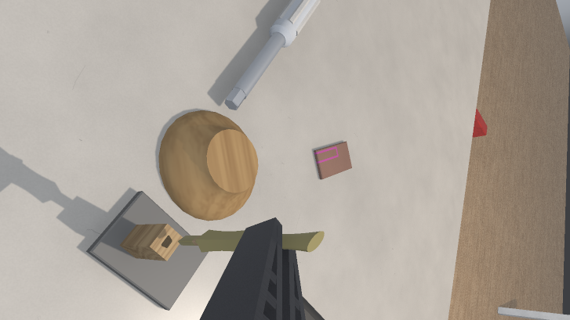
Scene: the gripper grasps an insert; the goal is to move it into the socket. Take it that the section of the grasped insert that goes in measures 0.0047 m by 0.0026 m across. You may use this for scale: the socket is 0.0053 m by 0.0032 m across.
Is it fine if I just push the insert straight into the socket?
No. Swing the insert's rear end 7° towards the camera, pivoting on its tip. Roll it 22° counterclockwise, as seen from its rear end. Shift the insert 0.7 mm down in the image and 2.7 mm towards the camera. Then push it straight in.
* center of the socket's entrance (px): (167, 242)
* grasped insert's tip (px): (182, 240)
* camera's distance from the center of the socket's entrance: 17.6 cm
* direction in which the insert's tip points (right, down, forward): [-0.81, 0.06, 0.58]
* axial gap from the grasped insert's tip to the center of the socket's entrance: 7.4 mm
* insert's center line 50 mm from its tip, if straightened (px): (266, 242)
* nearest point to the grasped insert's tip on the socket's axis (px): (176, 242)
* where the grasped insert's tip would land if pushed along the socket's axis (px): (173, 240)
